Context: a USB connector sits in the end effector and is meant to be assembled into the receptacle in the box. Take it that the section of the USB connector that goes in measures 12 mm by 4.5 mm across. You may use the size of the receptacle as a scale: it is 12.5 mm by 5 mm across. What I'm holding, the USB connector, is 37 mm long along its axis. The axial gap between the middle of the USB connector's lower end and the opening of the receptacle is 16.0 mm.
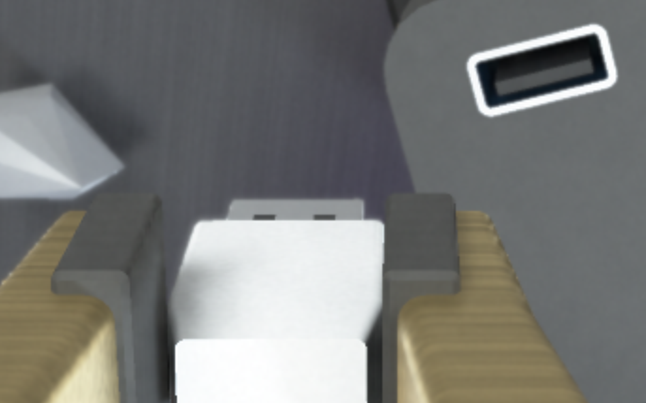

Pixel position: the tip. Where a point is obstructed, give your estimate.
[298, 222]
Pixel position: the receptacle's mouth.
[541, 70]
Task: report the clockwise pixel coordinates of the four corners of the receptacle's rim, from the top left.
[473, 62], [598, 30], [610, 79], [486, 109]
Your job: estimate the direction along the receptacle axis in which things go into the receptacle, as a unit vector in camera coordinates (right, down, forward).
[0.09, -0.26, 0.96]
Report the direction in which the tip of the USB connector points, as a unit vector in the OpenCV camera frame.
[-0.02, -0.26, 0.97]
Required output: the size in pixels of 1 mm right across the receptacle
10.2
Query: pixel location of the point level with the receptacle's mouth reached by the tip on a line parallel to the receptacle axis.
[322, 171]
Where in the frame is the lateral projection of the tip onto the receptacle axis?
[540, 112]
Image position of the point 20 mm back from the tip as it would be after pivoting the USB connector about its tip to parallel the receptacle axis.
[259, 302]
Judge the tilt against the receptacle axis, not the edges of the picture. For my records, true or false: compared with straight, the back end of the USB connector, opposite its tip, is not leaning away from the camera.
True
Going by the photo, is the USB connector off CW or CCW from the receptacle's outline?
It's off 16° CW.
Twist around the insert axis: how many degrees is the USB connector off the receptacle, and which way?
16°, clockwise
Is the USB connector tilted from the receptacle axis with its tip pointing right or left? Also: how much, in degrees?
6° left
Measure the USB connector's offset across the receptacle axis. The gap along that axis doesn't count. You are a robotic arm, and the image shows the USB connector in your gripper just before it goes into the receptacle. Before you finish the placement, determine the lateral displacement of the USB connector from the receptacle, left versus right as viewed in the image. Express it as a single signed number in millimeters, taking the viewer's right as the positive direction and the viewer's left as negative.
-18.1 mm
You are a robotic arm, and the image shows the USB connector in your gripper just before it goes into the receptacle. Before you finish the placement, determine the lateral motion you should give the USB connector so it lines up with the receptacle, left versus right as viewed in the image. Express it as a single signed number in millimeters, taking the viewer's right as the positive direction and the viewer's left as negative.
+18.1 mm
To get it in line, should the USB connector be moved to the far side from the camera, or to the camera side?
To the camera side, 16.3 mm.
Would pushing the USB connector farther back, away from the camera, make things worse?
Yes
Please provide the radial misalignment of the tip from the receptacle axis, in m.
0.0243
